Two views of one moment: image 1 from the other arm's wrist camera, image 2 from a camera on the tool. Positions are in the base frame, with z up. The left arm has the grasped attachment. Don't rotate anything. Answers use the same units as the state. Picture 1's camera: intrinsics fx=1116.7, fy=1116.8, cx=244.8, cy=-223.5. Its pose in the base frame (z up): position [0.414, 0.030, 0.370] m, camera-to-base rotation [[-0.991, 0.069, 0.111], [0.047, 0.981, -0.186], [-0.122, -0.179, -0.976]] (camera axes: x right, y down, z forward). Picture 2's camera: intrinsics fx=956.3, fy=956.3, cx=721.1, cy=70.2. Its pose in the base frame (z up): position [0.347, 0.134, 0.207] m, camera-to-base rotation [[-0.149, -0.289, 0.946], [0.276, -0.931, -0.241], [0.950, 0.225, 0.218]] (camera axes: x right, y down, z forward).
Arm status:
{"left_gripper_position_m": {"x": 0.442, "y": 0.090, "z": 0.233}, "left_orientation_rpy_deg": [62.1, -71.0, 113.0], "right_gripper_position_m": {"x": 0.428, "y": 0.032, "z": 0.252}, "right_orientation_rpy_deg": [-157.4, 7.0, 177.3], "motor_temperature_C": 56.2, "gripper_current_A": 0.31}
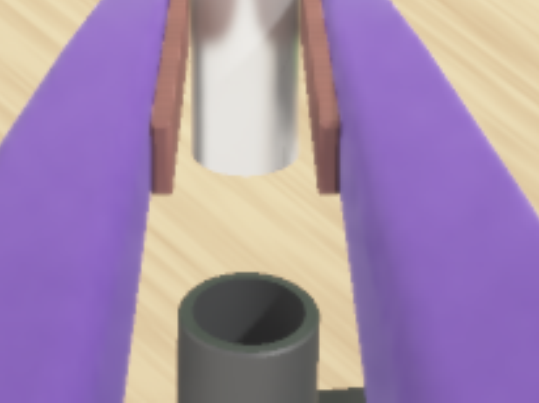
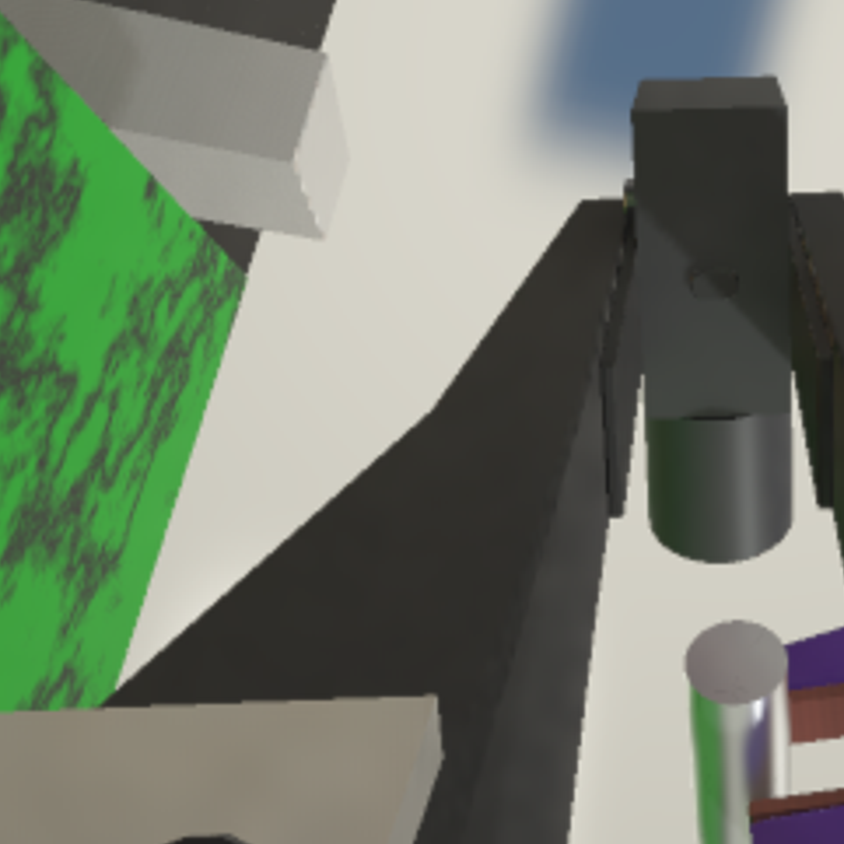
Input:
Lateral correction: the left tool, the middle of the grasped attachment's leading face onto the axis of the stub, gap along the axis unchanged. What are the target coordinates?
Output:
{"x": 0.442, "y": 0.090, "z": 0.234}
